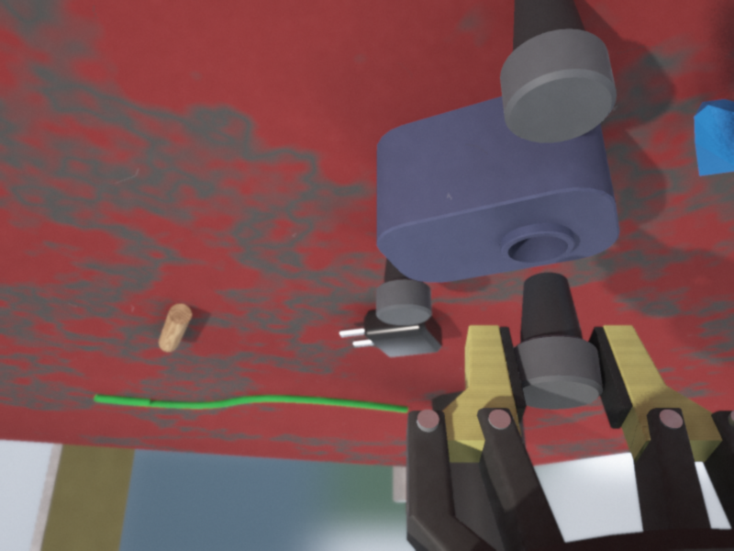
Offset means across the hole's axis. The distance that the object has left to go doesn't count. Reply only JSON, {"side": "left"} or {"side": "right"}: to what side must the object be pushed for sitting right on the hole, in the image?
{"side": "left"}
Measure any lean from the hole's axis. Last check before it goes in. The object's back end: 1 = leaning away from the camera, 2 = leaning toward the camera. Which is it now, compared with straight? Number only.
2
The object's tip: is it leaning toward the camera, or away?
away
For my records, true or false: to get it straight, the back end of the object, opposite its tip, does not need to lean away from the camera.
False
